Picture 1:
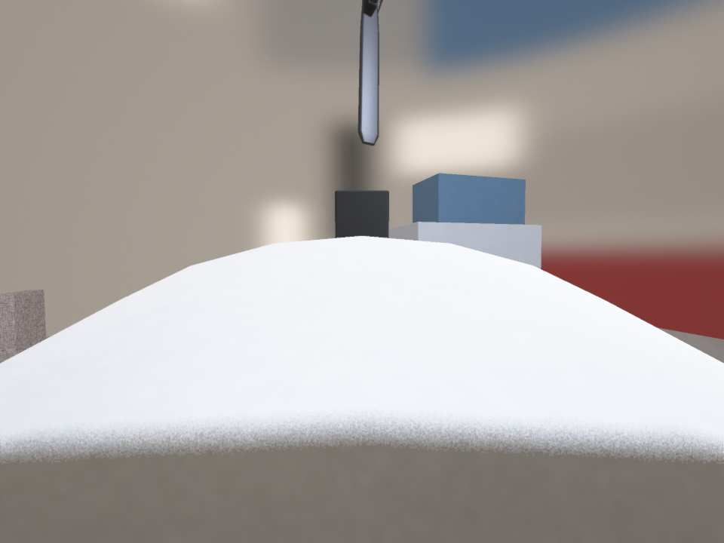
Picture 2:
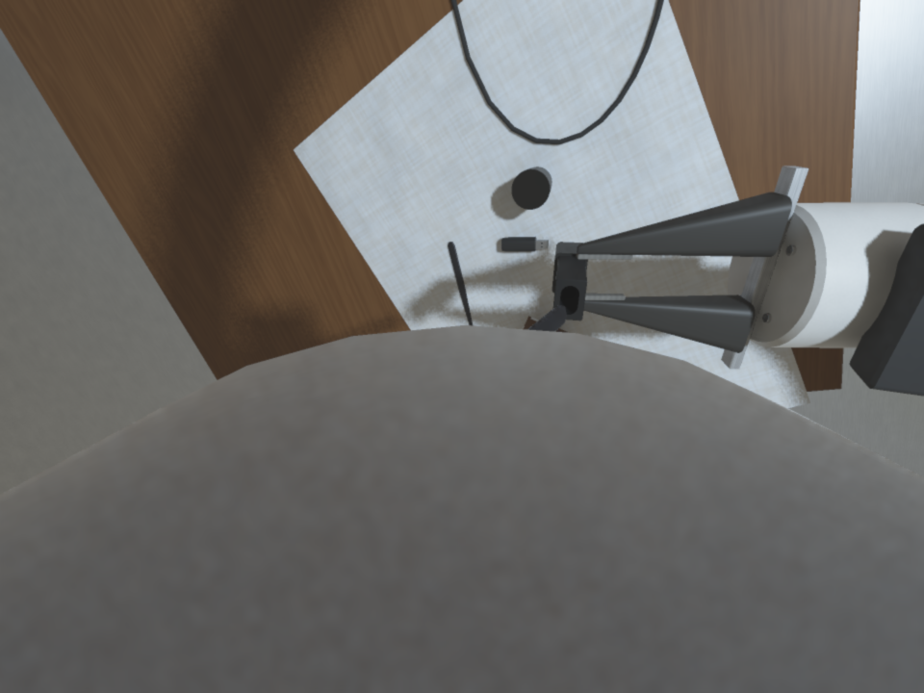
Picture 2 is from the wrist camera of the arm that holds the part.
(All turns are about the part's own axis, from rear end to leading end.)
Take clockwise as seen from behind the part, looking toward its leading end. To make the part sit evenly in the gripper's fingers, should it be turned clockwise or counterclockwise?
Clockwise
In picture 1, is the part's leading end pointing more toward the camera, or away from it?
Toward
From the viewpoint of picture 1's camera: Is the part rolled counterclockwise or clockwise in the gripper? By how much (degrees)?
18 degrees clockwise
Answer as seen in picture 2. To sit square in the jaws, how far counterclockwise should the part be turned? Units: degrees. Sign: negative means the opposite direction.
-18
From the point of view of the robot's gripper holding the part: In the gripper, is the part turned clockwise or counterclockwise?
Counterclockwise
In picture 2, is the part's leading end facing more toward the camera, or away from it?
Away
